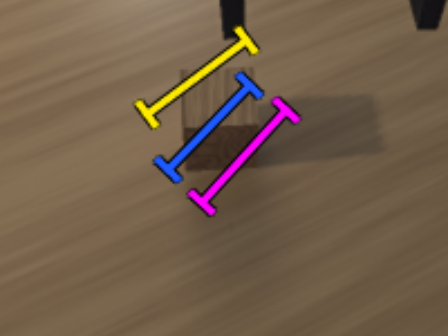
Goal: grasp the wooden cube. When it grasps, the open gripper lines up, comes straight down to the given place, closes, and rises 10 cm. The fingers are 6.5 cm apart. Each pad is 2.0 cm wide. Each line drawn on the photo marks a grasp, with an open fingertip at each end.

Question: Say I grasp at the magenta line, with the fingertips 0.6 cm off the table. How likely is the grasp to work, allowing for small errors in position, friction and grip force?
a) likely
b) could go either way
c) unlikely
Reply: c
